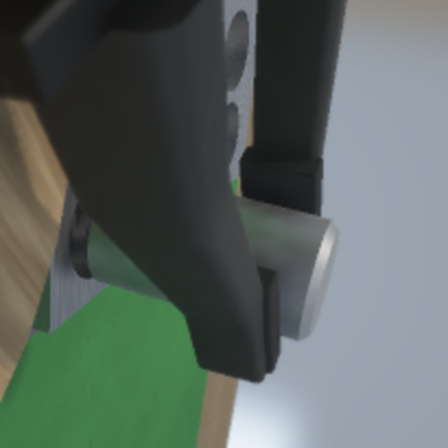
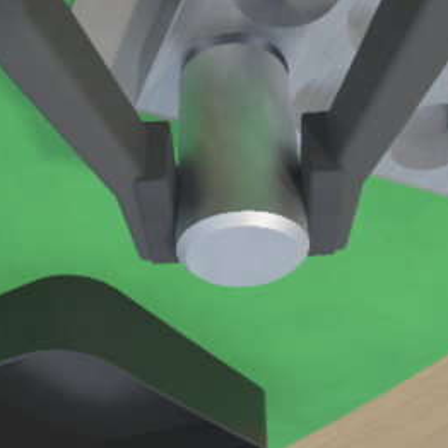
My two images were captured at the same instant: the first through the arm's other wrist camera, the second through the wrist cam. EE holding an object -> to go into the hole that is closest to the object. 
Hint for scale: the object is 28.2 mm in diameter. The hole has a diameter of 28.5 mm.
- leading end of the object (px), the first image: (108, 223)
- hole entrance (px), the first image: (100, 223)
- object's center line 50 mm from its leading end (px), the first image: (308, 278)
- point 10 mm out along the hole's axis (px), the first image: (136, 231)
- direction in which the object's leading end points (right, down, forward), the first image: [-0.93, -0.25, 0.25]
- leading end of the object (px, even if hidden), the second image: (233, 80)
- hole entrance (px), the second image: (234, 76)
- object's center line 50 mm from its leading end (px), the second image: (242, 242)
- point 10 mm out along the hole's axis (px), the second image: (236, 101)
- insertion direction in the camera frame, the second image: [0.01, -0.75, 0.66]
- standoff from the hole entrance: 0.28 cm
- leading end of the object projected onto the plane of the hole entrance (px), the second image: (232, 73)
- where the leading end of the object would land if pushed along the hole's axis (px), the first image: (98, 221)

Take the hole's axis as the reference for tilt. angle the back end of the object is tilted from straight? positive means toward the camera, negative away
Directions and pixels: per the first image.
-2°

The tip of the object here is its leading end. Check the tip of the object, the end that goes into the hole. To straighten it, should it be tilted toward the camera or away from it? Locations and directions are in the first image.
Away from it

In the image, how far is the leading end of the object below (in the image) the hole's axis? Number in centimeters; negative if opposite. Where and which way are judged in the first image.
-0.03

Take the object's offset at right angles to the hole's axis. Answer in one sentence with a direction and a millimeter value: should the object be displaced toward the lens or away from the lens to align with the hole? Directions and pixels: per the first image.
It should be displaced 1.0 mm away from the lens.

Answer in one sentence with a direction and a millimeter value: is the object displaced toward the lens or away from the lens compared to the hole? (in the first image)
It is displaced 1.0 mm toward the lens.

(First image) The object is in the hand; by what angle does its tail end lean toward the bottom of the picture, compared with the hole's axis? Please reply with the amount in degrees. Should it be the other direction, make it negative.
2

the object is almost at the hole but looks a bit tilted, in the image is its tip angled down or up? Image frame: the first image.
its tip is angled up.
